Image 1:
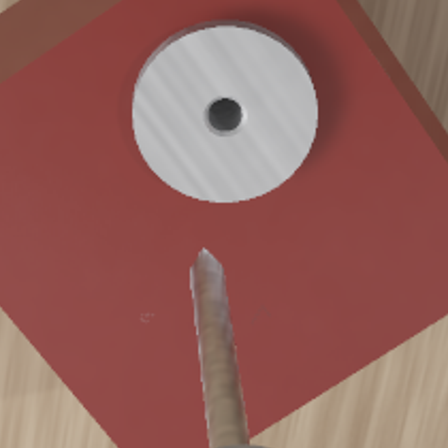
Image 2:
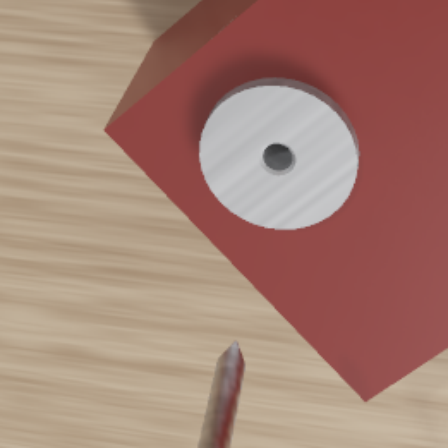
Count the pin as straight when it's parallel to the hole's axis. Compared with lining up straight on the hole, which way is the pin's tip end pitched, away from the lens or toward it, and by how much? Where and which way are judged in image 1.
Toward the lens, 3°

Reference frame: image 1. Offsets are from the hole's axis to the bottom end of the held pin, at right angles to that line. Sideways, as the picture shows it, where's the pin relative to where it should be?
Too far left

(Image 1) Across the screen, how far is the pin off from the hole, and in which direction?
3 mm to the left

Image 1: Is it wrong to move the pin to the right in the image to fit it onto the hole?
No
